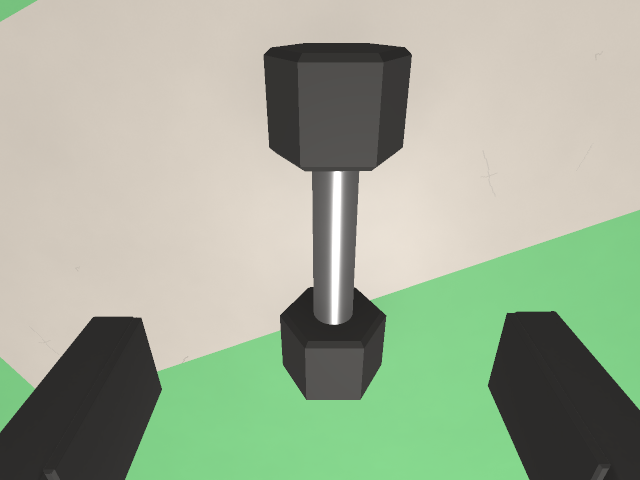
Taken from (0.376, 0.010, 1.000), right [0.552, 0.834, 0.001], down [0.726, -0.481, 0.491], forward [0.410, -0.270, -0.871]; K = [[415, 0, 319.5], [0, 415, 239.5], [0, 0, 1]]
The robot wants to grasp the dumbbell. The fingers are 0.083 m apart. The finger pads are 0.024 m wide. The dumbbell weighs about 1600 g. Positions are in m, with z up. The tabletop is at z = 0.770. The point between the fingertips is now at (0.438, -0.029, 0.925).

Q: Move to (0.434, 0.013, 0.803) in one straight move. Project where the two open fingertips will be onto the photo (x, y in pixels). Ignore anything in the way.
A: (304, 121) and (481, 119)

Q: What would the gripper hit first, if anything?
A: The dumbbell

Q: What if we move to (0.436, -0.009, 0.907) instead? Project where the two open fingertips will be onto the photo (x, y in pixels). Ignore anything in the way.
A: (226, 269) and (538, 265)

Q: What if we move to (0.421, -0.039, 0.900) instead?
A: (117, 266) and (408, 263)

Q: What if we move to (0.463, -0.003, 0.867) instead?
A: (306, 251) and (529, 248)
